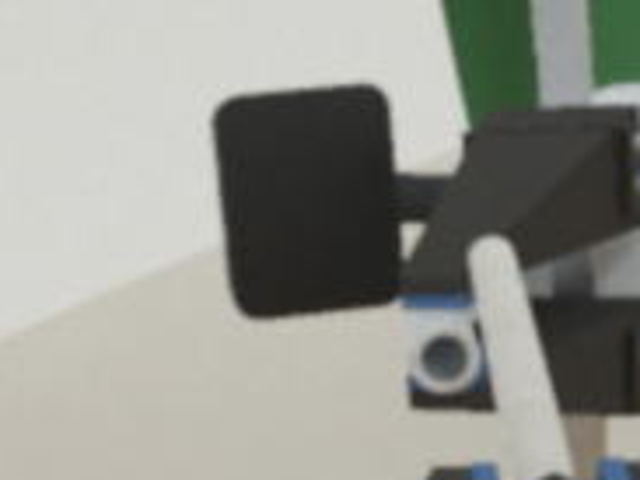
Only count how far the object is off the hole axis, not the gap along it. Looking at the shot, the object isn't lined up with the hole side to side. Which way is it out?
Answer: Right
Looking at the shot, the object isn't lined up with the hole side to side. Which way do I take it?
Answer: Left
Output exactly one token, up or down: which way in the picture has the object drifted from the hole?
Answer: up
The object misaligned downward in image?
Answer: No
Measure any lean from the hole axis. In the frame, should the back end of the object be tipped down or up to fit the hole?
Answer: up
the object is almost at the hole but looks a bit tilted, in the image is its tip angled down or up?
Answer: its tip is angled up.
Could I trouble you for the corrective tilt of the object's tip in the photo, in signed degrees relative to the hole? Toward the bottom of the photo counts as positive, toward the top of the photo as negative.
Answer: +15°
